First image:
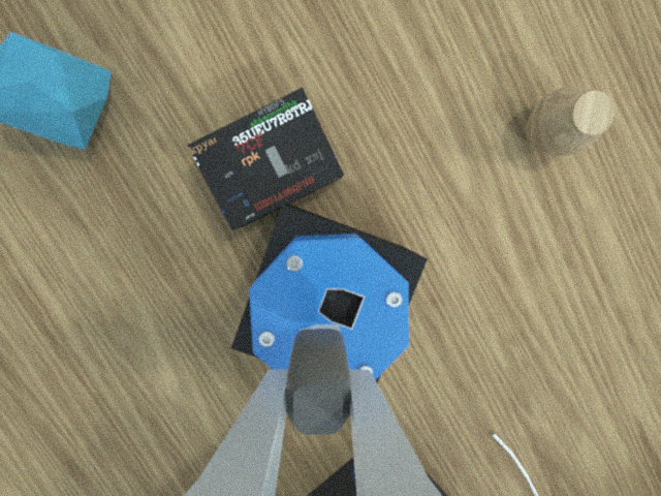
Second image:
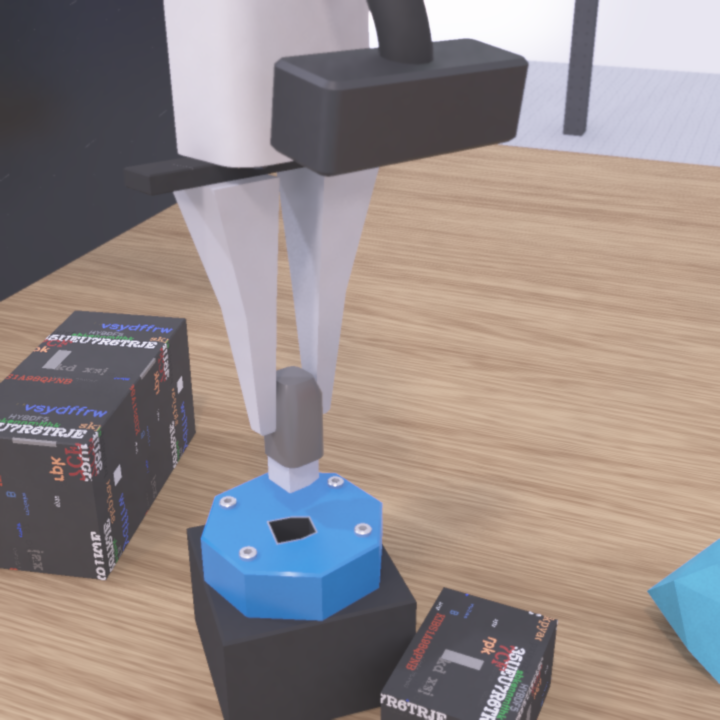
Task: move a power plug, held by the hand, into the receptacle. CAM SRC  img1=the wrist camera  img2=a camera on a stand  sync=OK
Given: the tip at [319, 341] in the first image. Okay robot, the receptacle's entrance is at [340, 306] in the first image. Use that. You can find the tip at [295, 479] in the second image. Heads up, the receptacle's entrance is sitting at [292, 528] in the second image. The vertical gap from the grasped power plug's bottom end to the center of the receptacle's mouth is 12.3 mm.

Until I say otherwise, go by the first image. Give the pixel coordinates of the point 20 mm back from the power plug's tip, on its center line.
[319, 368]
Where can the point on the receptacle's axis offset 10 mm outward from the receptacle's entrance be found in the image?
[342, 314]
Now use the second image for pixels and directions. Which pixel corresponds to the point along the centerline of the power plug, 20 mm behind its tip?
[293, 430]
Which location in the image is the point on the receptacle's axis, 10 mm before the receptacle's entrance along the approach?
[291, 505]
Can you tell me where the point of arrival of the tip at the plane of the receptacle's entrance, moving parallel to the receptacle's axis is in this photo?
[296, 508]
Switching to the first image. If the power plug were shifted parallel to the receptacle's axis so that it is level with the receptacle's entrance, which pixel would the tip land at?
[319, 329]
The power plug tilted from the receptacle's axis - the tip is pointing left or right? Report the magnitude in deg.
1.3° right
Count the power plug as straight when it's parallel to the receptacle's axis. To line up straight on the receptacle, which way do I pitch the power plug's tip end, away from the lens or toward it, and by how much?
Away from the lens, 2.0°
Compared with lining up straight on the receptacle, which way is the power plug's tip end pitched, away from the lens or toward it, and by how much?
Toward the lens, 2.0°
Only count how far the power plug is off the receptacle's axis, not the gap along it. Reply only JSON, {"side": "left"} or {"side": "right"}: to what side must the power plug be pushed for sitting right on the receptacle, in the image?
{"side": "right"}
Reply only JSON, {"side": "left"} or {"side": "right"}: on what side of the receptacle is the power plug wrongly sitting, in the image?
{"side": "left"}
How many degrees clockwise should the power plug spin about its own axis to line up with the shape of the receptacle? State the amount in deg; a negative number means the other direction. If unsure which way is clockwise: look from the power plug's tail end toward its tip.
20.5
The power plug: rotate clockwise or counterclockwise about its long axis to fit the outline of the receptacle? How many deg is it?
20.5° clockwise
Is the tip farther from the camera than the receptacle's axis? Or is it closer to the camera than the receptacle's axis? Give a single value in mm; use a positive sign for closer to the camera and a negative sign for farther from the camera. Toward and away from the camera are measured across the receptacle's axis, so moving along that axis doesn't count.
-8
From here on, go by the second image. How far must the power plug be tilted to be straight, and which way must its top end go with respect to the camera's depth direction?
2.3 degrees, top end toward the camera
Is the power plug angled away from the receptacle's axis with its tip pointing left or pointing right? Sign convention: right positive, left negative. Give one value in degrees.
0.4
